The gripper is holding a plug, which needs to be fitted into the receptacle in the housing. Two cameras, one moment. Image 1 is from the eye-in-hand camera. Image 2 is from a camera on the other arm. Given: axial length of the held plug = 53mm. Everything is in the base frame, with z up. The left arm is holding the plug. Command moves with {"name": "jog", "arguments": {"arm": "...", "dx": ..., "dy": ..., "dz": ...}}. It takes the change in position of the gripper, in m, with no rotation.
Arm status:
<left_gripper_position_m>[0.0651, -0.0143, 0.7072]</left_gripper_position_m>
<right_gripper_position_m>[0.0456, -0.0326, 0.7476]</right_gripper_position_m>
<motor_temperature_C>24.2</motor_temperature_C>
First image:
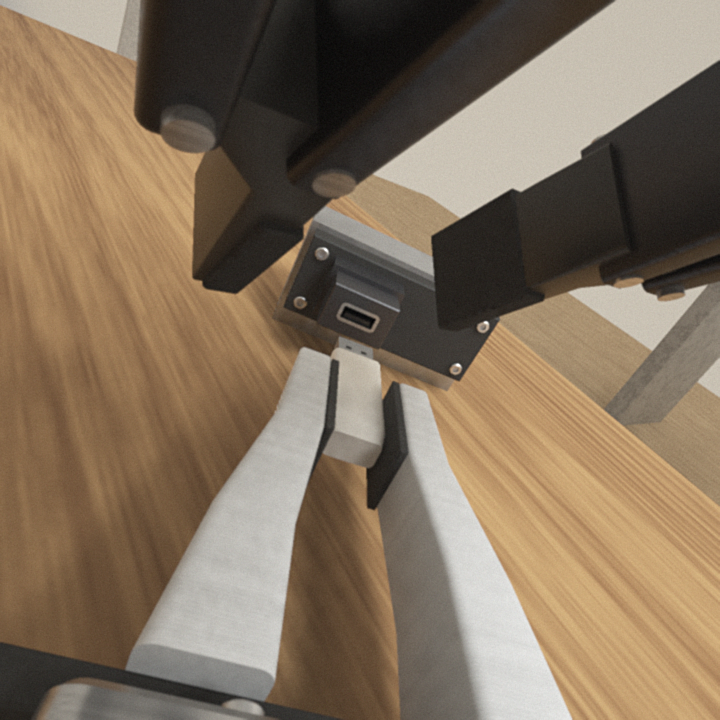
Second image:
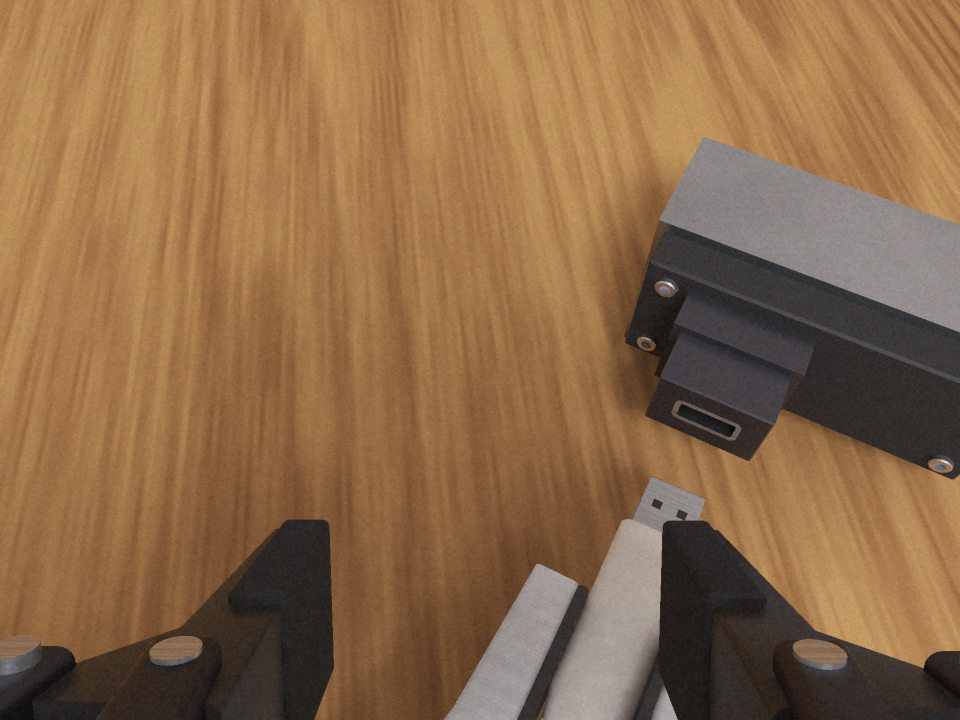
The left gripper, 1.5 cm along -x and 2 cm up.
{"name": "jog", "arguments": {"arm": "left", "dx": -0.0150, "dy": 0.0000, "dz": 0.0200}}
